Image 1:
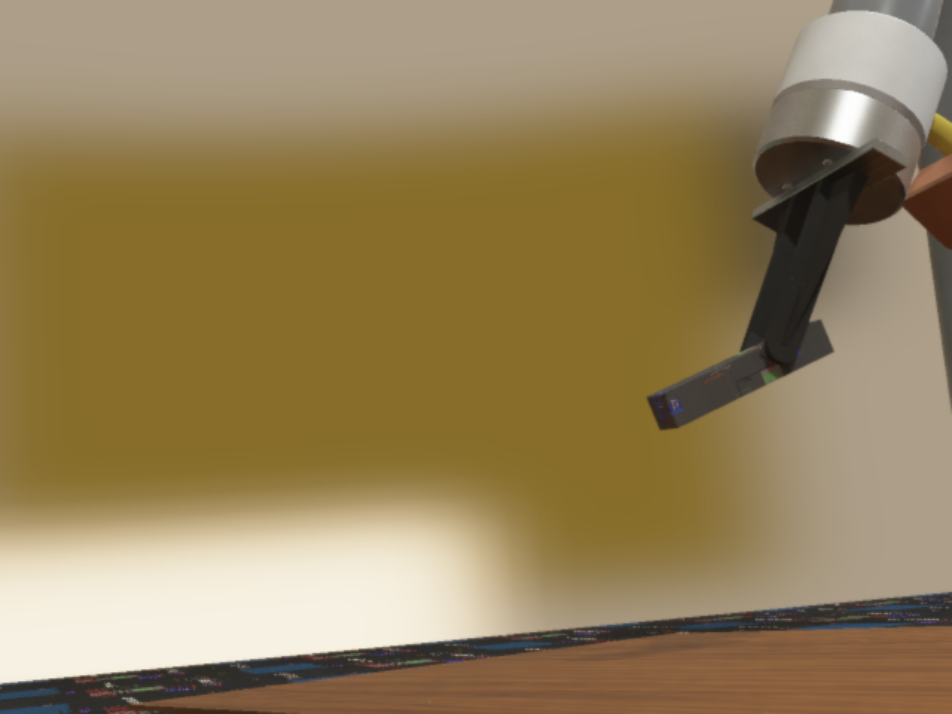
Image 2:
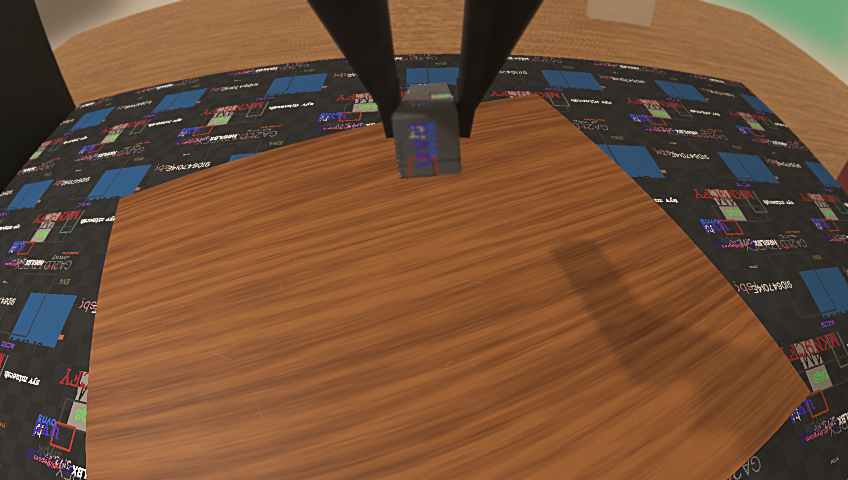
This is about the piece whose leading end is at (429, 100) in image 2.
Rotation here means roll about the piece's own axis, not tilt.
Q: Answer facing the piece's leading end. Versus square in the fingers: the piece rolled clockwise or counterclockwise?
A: clockwise

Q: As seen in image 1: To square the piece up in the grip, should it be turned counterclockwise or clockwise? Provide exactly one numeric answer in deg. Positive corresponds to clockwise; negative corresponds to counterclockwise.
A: -5
